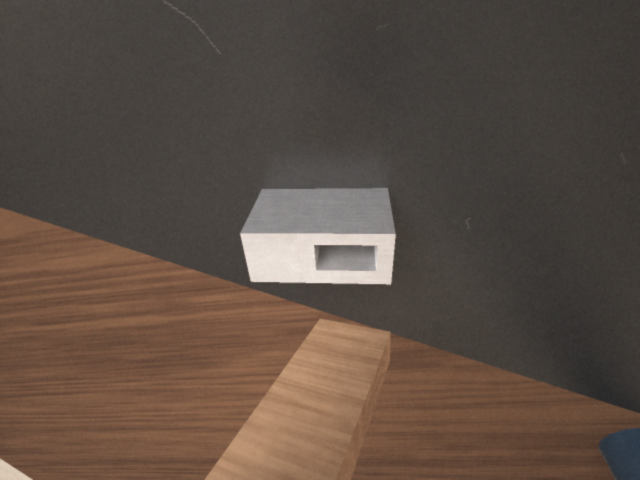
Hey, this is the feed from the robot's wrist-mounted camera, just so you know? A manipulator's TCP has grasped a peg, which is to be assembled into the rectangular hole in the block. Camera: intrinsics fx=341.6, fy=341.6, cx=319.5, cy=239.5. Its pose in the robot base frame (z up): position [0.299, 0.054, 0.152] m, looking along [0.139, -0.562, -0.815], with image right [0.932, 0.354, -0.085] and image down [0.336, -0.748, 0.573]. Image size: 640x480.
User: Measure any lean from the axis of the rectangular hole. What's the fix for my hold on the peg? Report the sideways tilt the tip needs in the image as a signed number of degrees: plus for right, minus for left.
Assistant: -18°

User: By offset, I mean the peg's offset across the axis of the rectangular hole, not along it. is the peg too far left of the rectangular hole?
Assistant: no

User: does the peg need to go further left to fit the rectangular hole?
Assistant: yes

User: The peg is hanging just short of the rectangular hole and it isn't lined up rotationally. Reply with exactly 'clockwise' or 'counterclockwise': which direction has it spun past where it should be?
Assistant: counterclockwise

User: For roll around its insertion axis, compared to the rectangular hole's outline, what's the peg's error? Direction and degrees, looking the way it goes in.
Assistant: Counterclockwise 4°

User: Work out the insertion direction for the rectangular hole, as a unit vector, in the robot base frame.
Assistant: [0.00, 0.00, -1.00]

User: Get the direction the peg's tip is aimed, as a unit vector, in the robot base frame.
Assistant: [0.36, -0.08, -0.93]

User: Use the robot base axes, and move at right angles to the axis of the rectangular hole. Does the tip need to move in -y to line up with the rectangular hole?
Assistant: Yes

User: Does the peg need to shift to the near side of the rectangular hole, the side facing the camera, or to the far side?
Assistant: far

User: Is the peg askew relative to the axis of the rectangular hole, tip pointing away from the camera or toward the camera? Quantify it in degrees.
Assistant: 13° away

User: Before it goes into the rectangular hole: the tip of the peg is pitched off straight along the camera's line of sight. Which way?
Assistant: Away from the lens

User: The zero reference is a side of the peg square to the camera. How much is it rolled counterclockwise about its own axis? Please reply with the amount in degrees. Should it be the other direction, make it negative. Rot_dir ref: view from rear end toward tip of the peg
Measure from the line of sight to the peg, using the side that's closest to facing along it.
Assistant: 23

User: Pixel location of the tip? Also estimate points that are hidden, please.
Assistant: (354, 337)

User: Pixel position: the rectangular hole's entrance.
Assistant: (345, 258)

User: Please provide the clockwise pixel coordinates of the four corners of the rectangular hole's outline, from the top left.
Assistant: (314, 244), (377, 245), (376, 271), (315, 270)

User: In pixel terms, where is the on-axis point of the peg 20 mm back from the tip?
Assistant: (332, 382)

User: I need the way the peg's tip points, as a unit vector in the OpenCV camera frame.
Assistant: [0.39, -0.35, 0.85]

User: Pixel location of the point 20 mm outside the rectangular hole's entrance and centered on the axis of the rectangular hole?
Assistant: (344, 291)

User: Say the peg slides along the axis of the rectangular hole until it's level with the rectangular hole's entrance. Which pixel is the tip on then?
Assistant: (354, 255)

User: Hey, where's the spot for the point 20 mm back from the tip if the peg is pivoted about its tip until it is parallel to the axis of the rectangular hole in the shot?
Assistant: (354, 397)

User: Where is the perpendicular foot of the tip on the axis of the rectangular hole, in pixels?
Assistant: (342, 340)
